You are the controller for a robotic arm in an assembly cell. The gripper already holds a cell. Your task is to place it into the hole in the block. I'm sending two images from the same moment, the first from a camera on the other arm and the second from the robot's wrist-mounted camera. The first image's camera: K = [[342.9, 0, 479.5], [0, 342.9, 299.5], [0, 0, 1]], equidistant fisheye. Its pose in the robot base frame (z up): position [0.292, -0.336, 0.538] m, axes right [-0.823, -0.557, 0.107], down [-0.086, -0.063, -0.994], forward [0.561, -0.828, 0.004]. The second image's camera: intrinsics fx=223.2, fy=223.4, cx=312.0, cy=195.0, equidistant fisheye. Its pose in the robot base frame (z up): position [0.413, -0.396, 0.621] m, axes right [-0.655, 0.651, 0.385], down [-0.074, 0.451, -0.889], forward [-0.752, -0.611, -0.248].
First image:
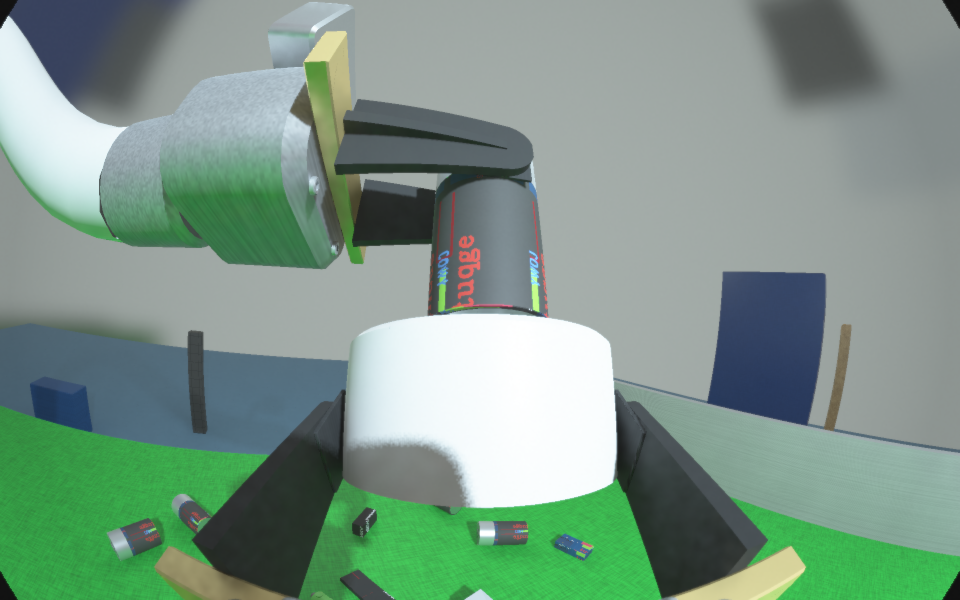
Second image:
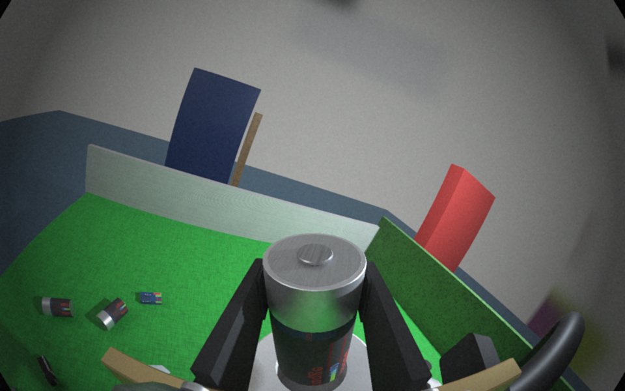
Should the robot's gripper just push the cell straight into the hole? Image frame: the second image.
No. Shift the cell 1.1 mm nearer to the camera. Then guide it straight in.
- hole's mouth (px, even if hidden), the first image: (484, 352)
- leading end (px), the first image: (488, 326)
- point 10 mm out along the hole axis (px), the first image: (484, 317)
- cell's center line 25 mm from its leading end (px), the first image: (486, 246)
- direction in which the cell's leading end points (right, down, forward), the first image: [0.00, 0.93, -0.36]
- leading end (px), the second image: (311, 357)
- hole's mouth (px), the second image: (311, 365)
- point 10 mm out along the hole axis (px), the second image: (311, 356)
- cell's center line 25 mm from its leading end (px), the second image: (312, 327)
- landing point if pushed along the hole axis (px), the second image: (311, 364)
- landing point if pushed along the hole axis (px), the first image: (488, 353)
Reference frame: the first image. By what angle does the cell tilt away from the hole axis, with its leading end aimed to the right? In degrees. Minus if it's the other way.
0
